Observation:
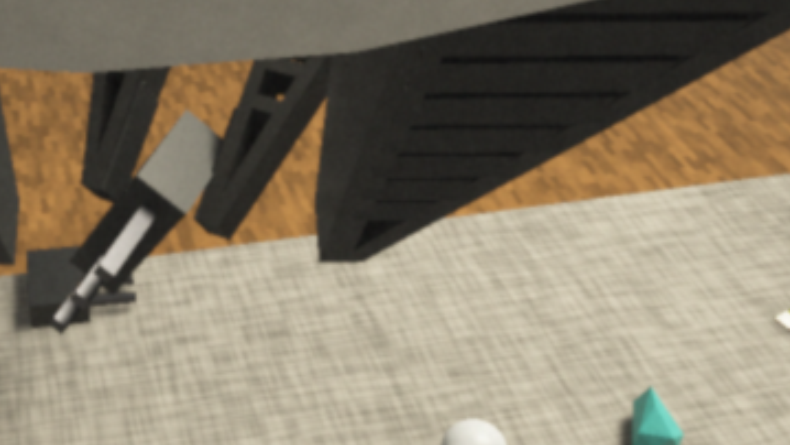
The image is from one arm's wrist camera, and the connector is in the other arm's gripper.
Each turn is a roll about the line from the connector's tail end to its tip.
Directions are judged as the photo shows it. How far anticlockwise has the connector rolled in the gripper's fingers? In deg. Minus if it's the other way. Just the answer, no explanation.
-30
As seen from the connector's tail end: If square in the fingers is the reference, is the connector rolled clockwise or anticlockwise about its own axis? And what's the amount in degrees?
Anticlockwise, 30°
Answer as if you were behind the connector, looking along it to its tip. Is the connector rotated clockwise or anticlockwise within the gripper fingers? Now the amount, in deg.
Anticlockwise, 30°
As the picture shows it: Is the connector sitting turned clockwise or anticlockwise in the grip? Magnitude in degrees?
Clockwise, 30°
